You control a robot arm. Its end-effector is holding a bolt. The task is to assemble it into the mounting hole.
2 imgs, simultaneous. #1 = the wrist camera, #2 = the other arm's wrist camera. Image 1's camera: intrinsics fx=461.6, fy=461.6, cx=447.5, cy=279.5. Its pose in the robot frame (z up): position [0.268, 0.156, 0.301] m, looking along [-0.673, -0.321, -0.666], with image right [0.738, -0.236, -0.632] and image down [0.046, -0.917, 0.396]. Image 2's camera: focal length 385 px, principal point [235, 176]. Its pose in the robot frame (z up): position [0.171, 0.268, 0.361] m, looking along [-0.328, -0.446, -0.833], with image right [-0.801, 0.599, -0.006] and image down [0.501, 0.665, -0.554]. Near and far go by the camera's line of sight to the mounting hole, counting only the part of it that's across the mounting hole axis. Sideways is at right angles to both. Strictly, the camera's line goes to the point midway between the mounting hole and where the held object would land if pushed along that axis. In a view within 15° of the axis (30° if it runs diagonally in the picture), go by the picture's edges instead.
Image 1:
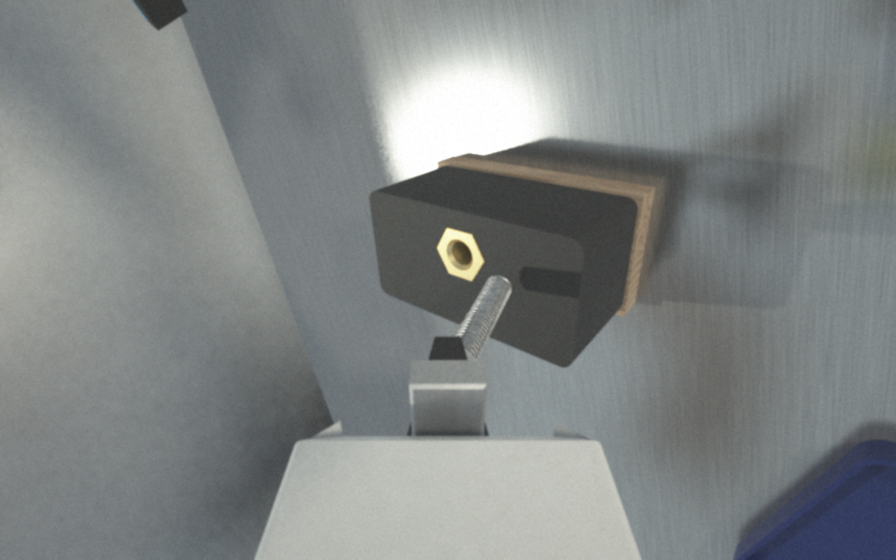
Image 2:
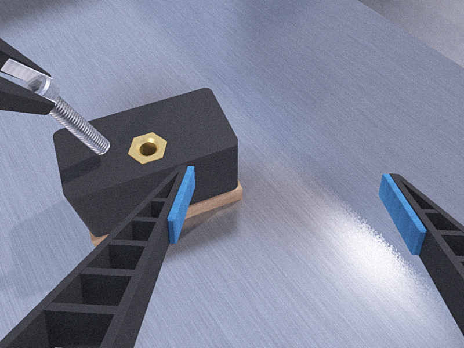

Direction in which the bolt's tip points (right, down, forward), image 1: [0.36, -0.49, 0.79]
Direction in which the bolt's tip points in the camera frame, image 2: [0.30, 0.45, 0.84]
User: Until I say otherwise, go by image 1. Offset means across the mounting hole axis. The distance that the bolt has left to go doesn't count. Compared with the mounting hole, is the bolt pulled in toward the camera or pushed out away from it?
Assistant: Pulled in
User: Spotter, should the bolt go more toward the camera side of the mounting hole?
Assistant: No
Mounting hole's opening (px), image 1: [459, 254]
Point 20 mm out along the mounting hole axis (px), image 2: [141, 128]
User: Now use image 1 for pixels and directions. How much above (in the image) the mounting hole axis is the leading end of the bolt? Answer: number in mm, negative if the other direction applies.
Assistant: -22.2
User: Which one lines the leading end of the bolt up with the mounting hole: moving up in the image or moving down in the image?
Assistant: Up
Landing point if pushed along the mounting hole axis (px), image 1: [509, 279]
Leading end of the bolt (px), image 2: [102, 147]
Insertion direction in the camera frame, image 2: [0.01, 0.55, 0.83]
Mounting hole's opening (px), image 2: [147, 147]
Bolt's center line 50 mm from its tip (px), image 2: [51, 102]
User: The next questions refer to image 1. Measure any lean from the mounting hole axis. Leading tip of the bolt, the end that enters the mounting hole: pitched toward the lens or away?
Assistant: Away
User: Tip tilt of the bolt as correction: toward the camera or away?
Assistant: As correction, the tip should be tilted 12.3° toward the camera.
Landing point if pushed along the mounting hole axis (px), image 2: [106, 155]
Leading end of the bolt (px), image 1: [499, 286]
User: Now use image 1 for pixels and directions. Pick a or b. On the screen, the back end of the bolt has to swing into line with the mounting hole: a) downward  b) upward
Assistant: b
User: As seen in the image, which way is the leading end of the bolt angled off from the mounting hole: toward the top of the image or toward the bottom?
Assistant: top
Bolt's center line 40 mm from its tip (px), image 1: [469, 340]
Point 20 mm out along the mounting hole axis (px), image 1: [432, 270]
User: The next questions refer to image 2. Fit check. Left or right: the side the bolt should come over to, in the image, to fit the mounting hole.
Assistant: Right
